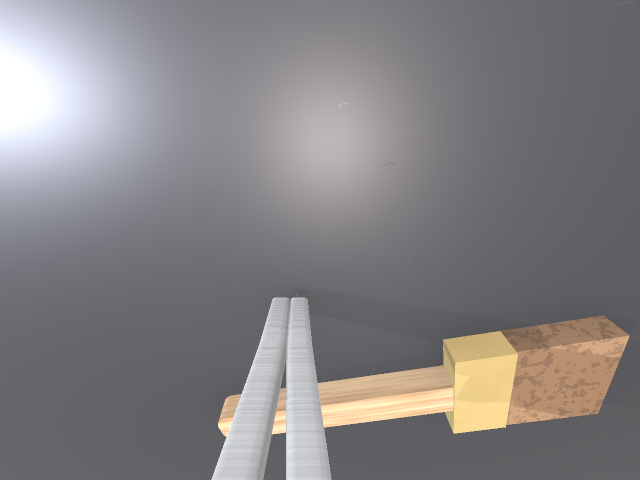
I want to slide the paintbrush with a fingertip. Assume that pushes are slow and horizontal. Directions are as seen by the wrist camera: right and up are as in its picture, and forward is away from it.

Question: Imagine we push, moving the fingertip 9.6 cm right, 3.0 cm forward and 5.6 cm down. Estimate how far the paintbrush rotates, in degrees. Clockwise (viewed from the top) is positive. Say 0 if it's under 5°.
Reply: 0

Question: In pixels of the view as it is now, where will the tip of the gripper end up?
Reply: (483, 402)

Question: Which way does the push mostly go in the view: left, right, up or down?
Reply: right
